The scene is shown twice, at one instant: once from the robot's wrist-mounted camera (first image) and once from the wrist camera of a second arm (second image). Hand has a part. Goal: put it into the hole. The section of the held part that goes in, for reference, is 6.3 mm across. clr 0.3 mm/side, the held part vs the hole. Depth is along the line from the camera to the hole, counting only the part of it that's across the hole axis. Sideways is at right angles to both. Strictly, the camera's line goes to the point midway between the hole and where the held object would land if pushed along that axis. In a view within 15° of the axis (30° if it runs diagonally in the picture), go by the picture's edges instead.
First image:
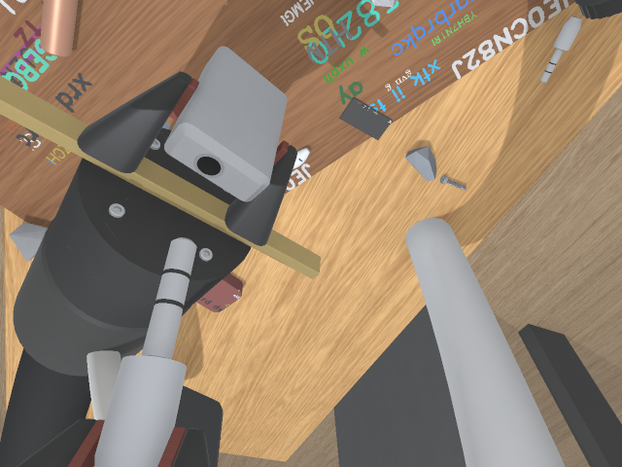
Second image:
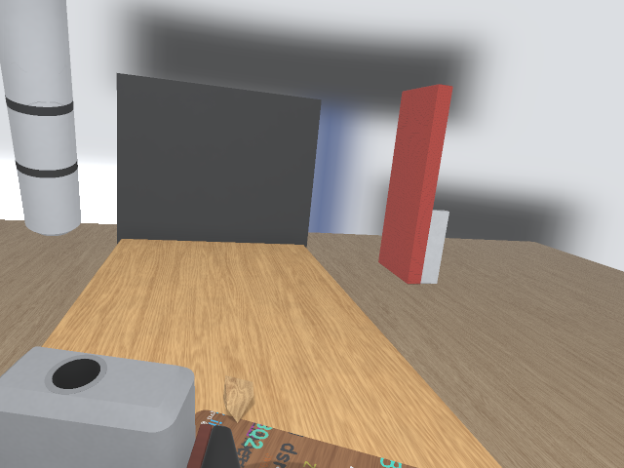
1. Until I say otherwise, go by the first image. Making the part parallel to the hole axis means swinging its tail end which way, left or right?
left

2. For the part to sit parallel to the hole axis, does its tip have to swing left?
no

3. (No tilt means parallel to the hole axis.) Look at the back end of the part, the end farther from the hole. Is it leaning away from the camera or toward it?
Away

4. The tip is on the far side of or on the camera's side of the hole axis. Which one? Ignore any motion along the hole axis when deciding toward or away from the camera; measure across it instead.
far side

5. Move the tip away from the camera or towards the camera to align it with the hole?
towards

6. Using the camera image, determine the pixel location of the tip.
[184, 241]

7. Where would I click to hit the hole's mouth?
[208, 166]

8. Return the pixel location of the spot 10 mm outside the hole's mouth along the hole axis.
[200, 189]

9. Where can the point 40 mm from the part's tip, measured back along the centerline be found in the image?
[142, 413]

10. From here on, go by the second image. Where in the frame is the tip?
[54, 226]

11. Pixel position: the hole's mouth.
[76, 373]

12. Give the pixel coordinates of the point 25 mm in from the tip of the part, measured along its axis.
[32, 23]

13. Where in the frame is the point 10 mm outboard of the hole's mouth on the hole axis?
[68, 323]

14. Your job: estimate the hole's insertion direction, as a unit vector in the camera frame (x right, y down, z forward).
[-0.11, 0.91, 0.40]

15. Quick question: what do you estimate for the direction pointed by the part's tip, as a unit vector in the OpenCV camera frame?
[-0.23, 0.82, 0.53]

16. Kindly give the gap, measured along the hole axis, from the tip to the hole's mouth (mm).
27.3 mm

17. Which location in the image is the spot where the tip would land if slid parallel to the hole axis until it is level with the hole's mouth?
[79, 382]

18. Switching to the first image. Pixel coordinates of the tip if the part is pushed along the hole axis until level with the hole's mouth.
[210, 172]
